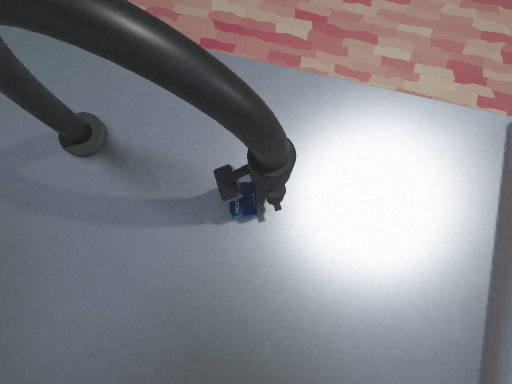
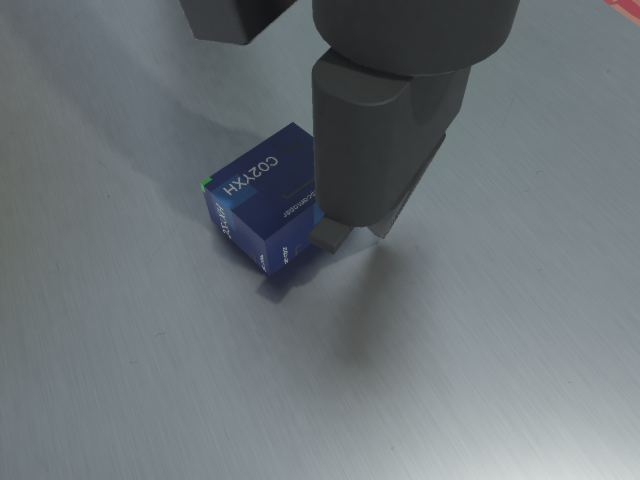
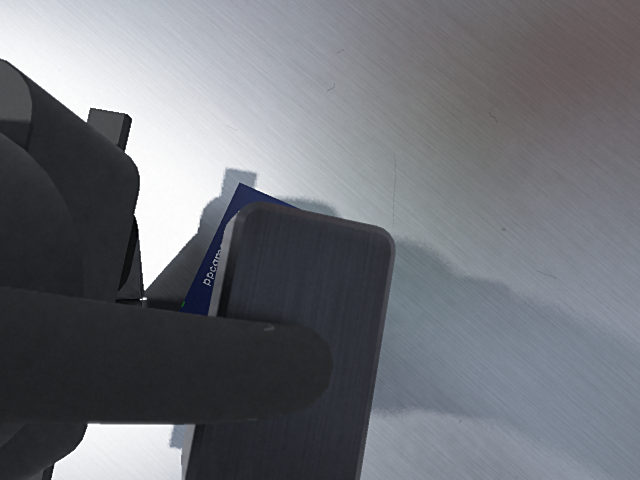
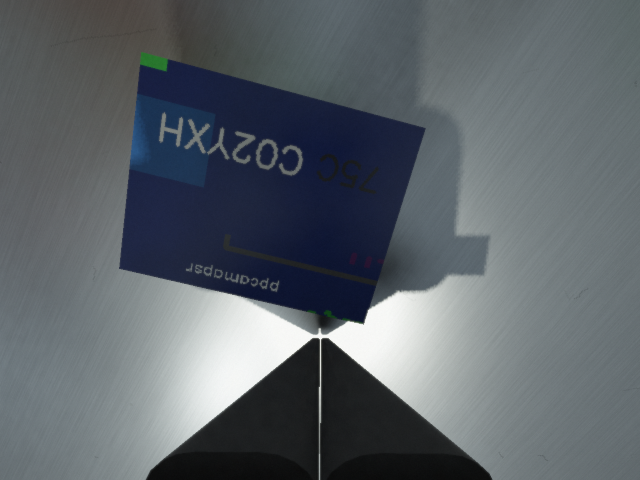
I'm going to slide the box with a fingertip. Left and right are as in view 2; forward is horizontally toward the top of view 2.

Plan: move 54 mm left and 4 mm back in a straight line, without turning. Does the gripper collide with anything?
Yes
